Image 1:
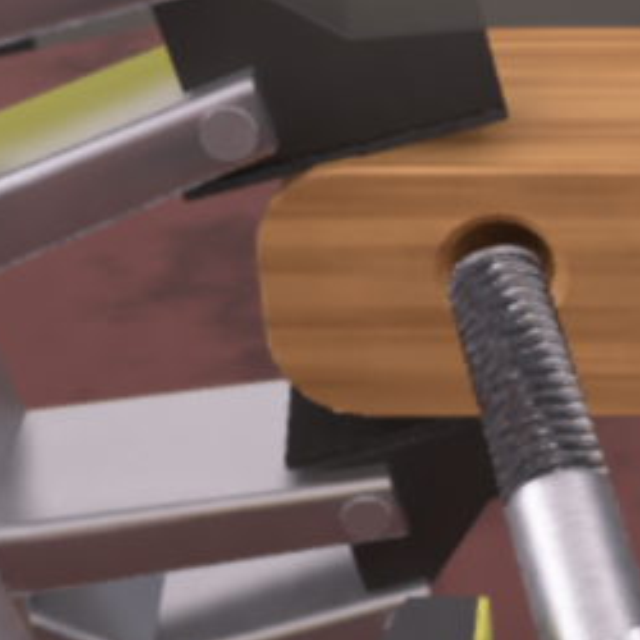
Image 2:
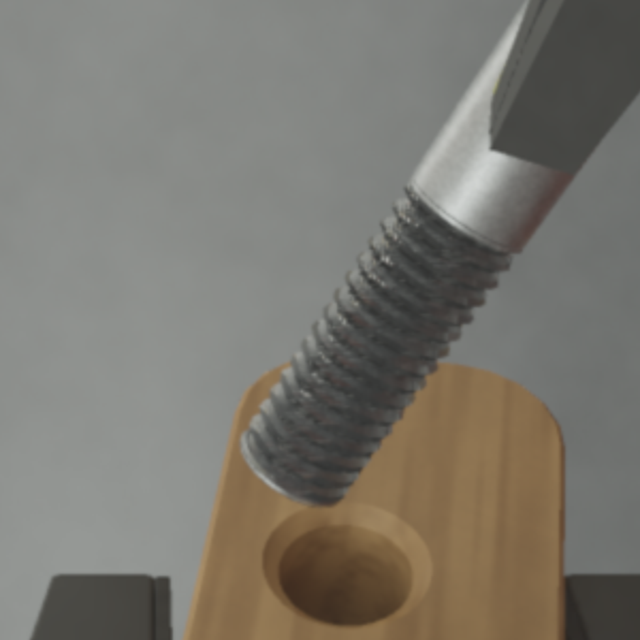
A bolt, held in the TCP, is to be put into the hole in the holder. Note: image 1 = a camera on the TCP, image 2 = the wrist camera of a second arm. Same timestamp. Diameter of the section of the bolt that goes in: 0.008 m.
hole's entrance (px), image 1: [500, 275]
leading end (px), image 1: [493, 274]
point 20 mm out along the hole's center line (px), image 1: [478, 404]
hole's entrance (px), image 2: [346, 563]
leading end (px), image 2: [289, 470]
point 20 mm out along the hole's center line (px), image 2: [371, 337]
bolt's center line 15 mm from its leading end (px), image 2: [418, 282]
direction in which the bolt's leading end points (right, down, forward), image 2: [-0.46, 0.72, 0.52]
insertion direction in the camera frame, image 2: [0.03, 0.67, 0.75]
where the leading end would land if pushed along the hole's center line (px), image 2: [284, 552]
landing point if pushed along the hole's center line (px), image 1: [501, 229]
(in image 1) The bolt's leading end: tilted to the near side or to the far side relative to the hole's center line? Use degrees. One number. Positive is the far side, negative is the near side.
-24
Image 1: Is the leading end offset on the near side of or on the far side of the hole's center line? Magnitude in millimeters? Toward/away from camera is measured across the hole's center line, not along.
4.3 mm to the near side
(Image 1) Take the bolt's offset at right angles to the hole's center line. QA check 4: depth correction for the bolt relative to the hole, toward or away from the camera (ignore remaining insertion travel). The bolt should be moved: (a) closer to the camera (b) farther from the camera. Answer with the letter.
b
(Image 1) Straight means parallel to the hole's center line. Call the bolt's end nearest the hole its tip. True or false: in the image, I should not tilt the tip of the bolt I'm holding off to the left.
True
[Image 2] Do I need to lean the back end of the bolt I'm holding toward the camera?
Yes.
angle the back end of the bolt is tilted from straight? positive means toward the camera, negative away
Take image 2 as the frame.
-17°
